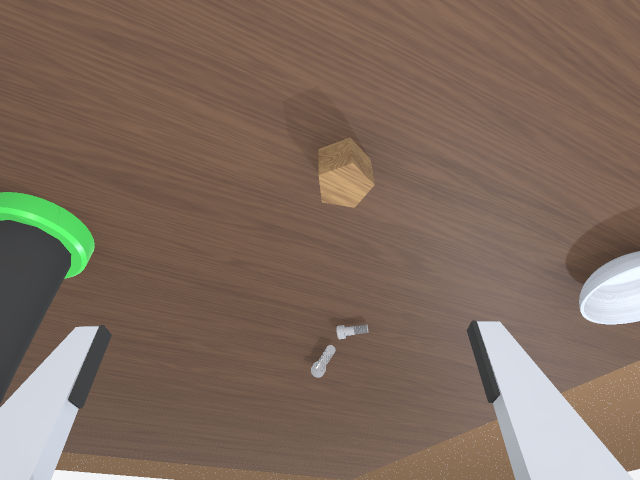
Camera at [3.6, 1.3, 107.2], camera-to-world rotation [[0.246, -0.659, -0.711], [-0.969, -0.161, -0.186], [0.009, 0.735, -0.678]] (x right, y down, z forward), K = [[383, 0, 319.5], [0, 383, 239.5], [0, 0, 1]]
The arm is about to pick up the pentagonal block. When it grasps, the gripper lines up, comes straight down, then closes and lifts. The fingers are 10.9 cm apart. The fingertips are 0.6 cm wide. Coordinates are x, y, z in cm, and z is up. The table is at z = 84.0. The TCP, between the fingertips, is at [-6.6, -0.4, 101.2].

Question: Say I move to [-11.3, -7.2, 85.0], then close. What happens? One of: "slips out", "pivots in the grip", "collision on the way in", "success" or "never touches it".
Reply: success
